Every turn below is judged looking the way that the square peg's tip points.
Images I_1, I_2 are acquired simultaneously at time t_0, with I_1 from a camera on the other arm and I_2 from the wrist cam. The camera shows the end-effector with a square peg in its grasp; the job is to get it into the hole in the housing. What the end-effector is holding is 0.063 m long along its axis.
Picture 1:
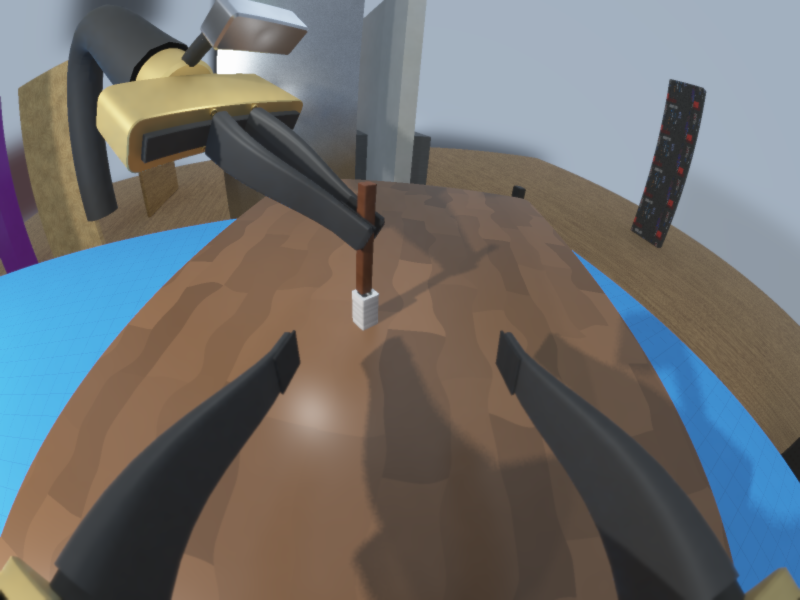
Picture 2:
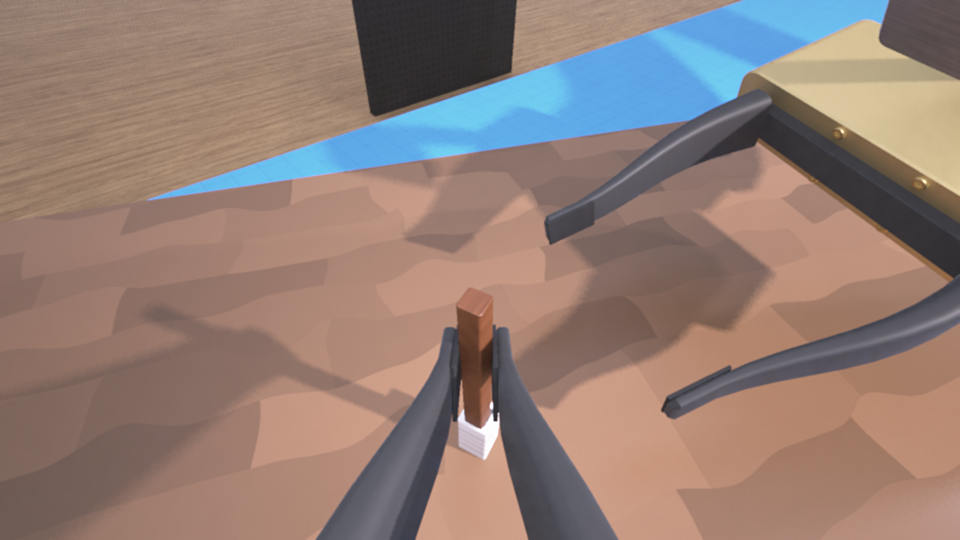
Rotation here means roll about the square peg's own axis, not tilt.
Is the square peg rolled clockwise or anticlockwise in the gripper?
Clockwise
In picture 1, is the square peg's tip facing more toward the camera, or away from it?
Away
